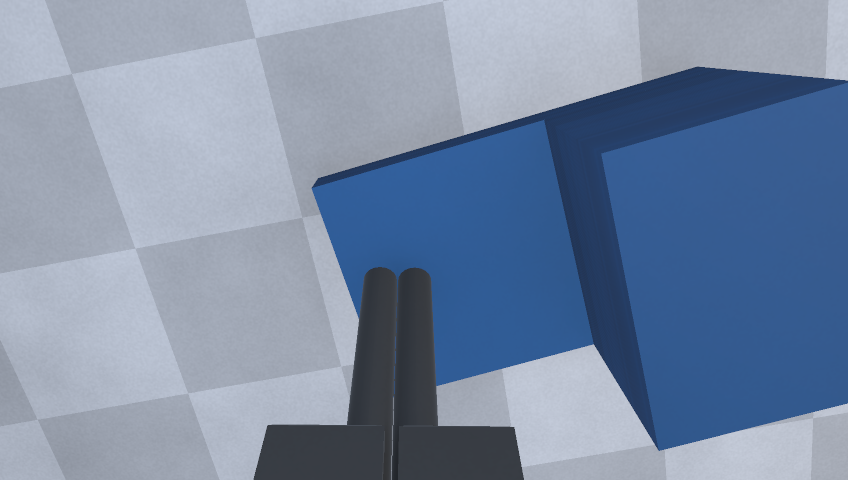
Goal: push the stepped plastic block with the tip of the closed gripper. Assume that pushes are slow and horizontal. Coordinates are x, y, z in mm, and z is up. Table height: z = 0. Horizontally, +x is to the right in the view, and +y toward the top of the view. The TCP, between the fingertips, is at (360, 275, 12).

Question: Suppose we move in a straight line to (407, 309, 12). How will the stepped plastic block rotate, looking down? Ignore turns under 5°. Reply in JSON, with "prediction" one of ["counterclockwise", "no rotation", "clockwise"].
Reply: {"prediction": "clockwise"}

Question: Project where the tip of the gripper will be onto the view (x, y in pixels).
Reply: (612, 141)

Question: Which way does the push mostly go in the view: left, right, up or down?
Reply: right

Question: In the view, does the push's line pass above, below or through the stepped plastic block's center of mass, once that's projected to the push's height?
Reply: Above it

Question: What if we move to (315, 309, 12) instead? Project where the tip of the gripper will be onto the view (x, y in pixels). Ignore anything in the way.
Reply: (176, 143)

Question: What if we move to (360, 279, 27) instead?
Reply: (396, 298)

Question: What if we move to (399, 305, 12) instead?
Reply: (573, 160)

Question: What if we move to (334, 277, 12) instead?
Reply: (280, 285)
